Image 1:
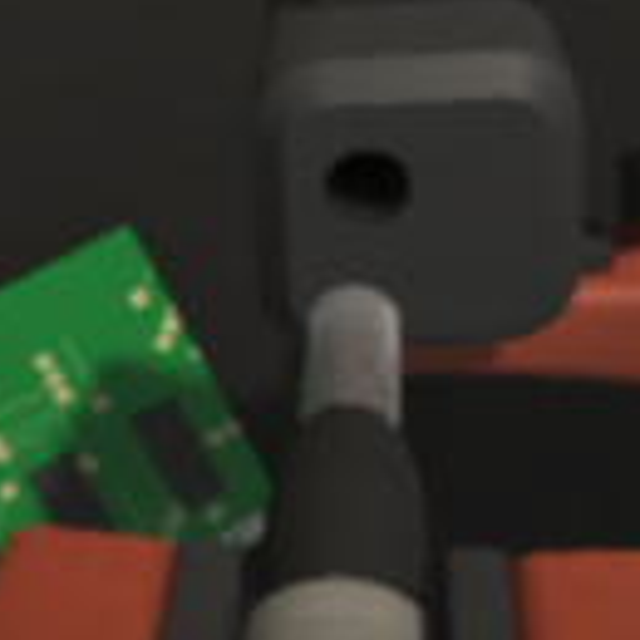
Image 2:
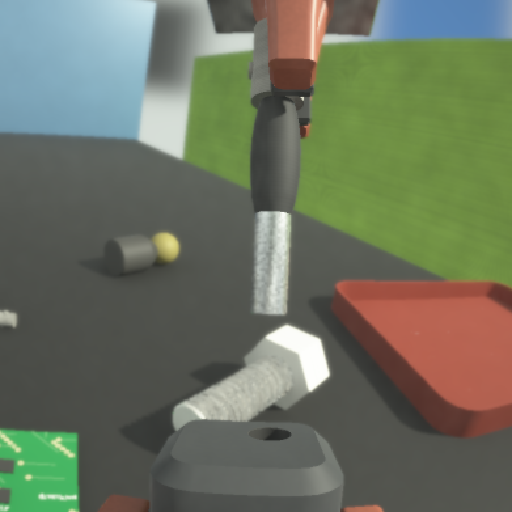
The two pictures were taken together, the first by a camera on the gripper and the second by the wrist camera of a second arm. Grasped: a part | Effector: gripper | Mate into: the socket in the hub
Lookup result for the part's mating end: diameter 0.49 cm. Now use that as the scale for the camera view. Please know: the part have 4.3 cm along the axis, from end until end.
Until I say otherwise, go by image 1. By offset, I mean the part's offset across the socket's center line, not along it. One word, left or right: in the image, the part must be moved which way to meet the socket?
right

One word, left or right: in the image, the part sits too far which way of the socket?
left

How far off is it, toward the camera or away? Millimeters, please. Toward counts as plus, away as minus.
-0.9 mm

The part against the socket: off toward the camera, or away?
away

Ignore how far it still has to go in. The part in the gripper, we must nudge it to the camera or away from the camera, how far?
To the camera, 0.9 mm.

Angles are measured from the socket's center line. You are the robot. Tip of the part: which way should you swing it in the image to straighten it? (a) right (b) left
b

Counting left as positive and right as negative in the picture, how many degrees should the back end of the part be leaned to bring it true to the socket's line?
-2°

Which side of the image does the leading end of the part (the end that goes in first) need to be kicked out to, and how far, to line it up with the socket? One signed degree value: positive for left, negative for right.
2°
